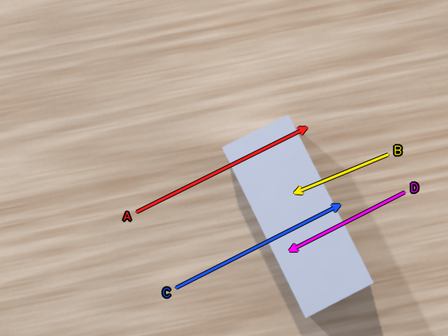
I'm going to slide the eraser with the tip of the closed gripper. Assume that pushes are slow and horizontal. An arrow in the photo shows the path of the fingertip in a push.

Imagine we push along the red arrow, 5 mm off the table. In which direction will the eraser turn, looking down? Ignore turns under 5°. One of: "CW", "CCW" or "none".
CW
